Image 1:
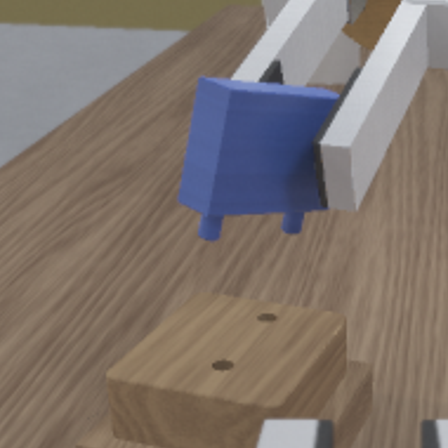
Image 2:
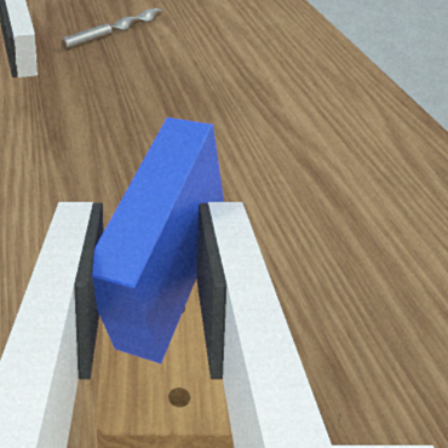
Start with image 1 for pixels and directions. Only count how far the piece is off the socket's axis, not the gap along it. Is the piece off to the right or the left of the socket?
It's off to the right.
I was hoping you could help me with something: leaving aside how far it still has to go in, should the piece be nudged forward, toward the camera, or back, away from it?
forward
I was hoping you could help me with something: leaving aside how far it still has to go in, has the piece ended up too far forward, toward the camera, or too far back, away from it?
back
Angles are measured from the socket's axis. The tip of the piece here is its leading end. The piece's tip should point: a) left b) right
b
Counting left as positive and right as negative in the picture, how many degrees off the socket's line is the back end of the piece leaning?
-13°
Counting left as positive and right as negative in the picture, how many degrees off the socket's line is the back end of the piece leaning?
-13°
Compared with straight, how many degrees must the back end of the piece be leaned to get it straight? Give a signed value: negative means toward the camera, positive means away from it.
-4°
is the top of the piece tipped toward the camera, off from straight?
no
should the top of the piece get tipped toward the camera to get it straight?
yes
